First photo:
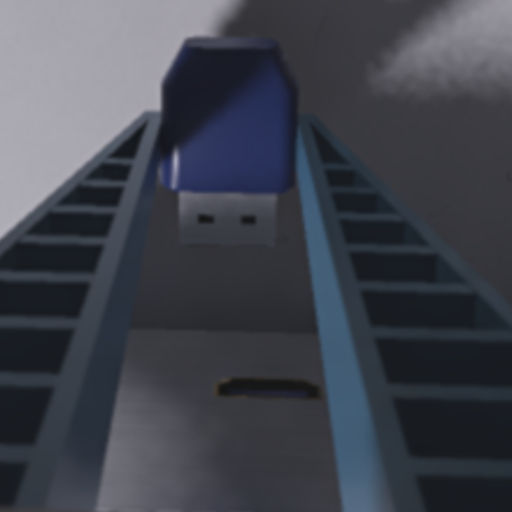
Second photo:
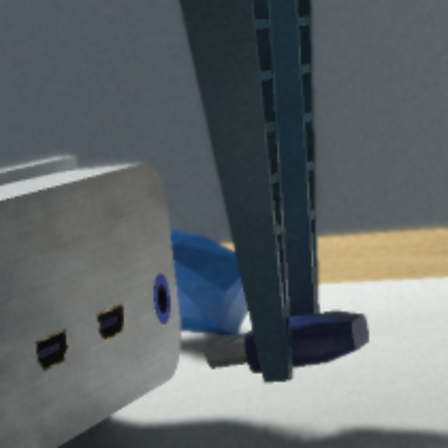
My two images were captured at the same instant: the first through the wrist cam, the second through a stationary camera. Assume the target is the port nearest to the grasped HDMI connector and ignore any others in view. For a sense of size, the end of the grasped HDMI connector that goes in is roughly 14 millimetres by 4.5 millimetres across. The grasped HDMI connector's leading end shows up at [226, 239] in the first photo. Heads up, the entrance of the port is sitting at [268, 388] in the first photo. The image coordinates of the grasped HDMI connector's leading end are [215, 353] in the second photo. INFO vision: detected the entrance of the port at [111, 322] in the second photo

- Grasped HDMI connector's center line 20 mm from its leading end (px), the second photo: [311, 339]
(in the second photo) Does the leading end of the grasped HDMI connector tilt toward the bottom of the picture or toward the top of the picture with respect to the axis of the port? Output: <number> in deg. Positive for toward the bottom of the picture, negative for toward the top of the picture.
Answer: 3
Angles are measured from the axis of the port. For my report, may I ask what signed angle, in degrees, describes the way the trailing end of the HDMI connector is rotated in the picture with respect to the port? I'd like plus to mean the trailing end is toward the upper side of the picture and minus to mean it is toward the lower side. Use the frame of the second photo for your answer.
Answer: +3°
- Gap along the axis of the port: 18.7 mm
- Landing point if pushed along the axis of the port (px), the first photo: [224, 357]
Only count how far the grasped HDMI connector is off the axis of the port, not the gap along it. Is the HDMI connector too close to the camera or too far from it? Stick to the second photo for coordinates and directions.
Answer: Too far
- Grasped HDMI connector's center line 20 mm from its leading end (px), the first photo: [229, 111]
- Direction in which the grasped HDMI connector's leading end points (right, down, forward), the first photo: [-0.01, 0.97, 0.25]
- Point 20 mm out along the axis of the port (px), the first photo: [272, 256]
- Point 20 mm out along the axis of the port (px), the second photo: [207, 314]
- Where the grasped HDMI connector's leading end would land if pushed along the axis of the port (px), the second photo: [126, 361]
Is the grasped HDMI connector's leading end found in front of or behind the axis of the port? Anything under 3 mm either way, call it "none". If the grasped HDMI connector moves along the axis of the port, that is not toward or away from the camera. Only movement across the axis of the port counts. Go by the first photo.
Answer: Behind
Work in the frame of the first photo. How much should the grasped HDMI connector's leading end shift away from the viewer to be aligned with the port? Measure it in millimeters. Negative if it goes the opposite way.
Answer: -8.5
